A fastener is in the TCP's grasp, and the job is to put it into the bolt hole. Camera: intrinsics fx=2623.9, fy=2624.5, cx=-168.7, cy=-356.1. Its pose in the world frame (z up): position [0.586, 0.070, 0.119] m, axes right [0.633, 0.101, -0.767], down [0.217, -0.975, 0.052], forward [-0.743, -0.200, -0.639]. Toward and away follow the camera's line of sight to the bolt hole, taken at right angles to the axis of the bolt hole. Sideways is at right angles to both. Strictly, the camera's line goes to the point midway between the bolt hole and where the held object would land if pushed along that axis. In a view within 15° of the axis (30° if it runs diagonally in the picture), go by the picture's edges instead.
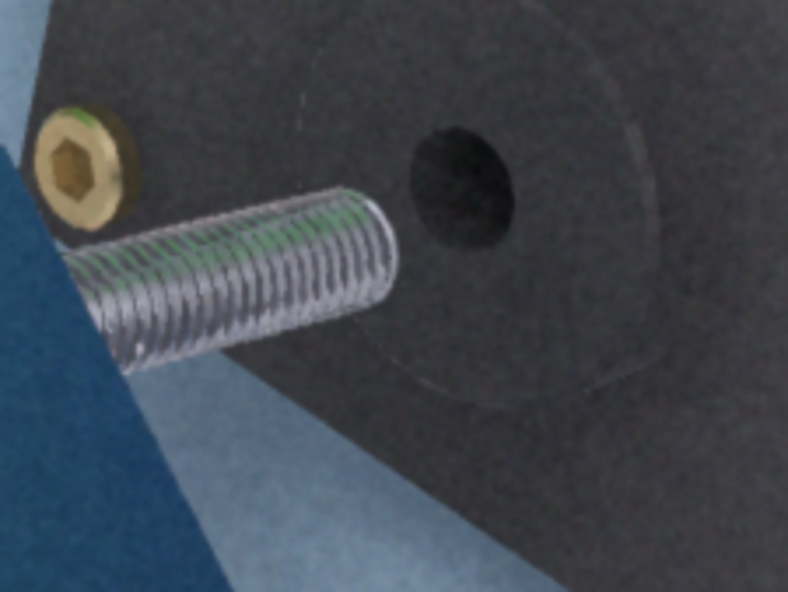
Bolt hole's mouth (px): (461, 190)
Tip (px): (353, 247)
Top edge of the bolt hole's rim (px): (439, 128)
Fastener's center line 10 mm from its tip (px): (193, 287)
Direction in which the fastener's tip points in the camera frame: [0.75, 0.00, 0.66]

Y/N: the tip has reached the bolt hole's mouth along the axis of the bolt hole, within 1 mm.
No
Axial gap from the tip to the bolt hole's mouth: 8.4 mm
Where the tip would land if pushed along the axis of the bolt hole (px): (477, 208)

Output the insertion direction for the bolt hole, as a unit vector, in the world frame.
[0.00, 0.00, -1.00]

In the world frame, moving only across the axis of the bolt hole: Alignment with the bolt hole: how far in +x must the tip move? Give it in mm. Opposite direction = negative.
-1.0

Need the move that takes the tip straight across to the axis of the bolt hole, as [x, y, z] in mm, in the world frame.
[-1.0, 0.5, 0.0]

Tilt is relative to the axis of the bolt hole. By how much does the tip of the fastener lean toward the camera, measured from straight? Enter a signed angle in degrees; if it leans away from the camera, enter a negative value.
-3°

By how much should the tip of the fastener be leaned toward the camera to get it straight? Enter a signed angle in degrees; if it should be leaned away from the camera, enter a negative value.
3°

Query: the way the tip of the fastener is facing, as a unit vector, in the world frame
[-0.02, -0.05, -1.00]
